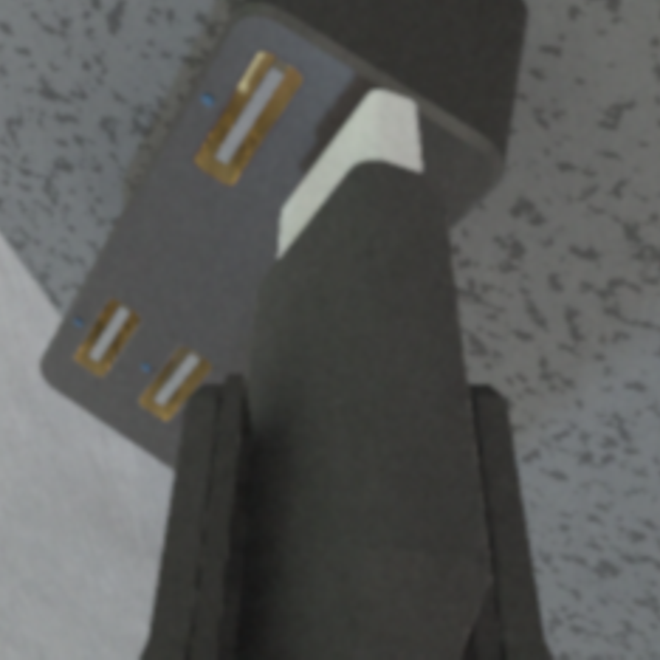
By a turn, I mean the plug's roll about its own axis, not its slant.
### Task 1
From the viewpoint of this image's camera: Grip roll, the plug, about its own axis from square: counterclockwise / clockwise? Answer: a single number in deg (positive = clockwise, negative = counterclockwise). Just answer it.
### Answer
27

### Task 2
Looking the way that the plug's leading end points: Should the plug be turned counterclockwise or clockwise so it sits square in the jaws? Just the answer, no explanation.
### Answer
counterclockwise

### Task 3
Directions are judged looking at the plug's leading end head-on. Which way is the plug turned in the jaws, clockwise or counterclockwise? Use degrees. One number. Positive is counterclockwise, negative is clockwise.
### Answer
27
